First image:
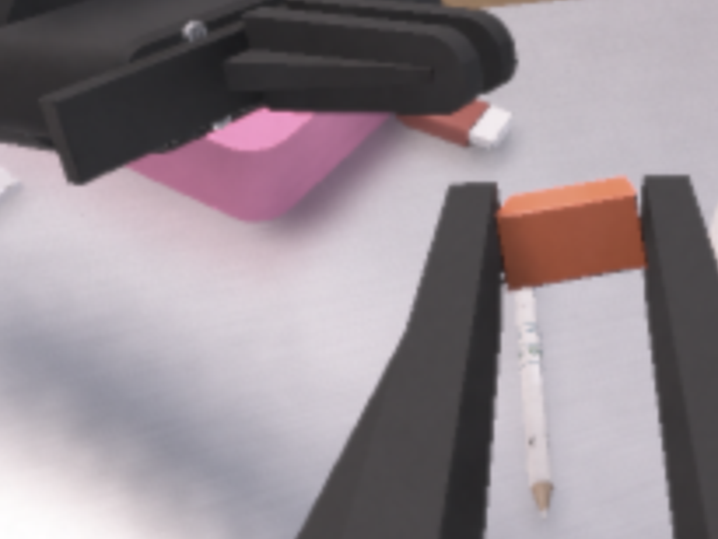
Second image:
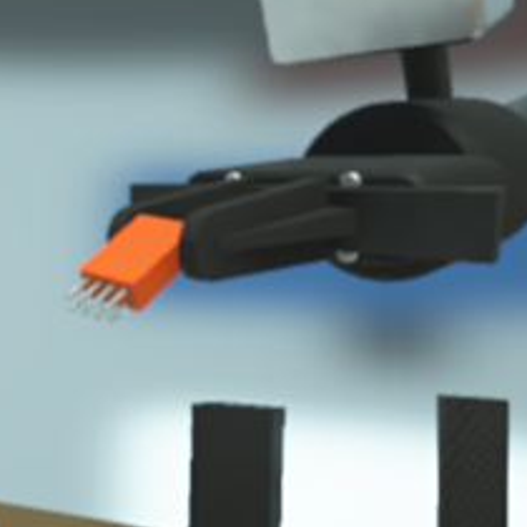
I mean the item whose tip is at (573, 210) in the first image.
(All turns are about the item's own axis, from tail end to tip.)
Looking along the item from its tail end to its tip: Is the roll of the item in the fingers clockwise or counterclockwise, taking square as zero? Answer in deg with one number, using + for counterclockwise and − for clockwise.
7
